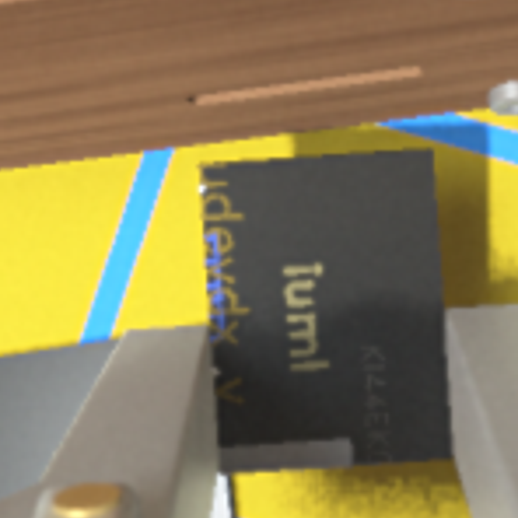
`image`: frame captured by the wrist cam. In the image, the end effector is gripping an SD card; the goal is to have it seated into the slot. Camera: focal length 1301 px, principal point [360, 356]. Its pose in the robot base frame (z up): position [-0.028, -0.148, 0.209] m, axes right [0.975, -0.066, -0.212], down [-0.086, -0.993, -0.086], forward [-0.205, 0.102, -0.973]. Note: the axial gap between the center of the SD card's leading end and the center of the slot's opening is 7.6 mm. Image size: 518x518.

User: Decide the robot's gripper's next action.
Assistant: Swing the SD card's back end 6 degrees to the near side, pivoting on its leading end. Twist it 13 degrees counterclockwise, as seen from its back end. Move the SD card 0.9 mm left and 0.5 mm to the far side. Then guide it straight in.
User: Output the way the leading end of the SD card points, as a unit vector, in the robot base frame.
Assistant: [0.02, 0.99, 0.11]
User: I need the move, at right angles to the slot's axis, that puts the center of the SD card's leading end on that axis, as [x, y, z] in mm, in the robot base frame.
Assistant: [-1.0, 0.0, -0.3]
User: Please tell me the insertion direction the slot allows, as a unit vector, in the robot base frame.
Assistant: [0.00, 1.00, 0.00]
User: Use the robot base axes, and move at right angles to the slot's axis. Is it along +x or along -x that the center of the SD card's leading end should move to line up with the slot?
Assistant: -x
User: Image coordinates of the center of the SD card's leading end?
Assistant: [315, 156]
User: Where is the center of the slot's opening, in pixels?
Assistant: [302, 86]
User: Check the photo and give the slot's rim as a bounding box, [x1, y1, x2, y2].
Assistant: [184, 66, 422, 105]
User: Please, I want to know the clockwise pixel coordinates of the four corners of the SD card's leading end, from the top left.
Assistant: [198, 162], [433, 147], [431, 150], [200, 165]
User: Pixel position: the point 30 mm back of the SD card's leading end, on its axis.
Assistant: [335, 447]
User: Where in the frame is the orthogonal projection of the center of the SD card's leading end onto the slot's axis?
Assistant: [307, 158]
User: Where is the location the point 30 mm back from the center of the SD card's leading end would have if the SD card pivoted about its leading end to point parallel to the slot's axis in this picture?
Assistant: [334, 448]
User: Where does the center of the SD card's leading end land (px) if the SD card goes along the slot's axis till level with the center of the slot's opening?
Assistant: [311, 84]
